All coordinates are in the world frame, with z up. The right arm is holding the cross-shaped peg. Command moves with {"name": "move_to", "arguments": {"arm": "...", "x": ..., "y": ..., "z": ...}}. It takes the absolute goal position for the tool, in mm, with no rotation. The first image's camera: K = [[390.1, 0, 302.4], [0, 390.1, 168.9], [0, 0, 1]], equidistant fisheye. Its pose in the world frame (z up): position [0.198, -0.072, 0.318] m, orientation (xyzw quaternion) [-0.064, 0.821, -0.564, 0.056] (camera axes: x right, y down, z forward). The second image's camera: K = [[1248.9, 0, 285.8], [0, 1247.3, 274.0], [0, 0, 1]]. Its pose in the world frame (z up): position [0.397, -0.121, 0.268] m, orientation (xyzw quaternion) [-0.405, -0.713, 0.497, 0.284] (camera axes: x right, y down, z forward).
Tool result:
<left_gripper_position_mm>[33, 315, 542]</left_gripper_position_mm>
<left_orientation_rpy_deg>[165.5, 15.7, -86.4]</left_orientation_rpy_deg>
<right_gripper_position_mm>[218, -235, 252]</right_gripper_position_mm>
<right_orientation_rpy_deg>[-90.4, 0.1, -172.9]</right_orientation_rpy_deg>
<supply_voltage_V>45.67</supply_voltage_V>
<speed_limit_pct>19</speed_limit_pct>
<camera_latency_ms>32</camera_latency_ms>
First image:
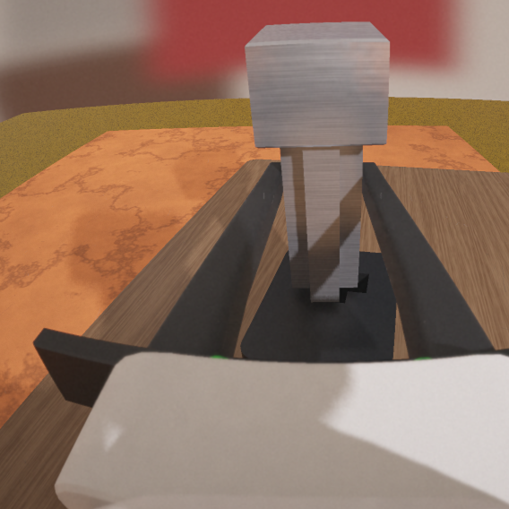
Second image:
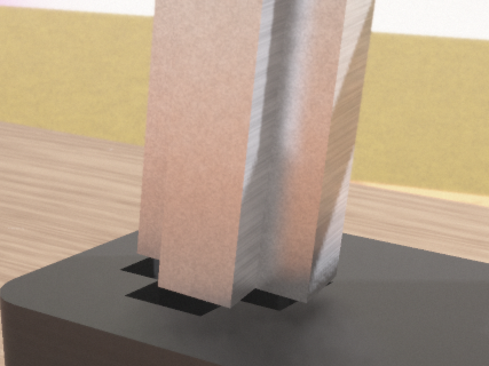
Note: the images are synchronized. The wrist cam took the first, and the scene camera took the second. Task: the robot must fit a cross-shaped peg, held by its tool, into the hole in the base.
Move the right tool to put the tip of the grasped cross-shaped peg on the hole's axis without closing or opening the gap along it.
{"name": "move_to", "arguments": {"arm": "right", "x": 214, "y": -241, "z": 252}}

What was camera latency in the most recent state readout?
32 ms
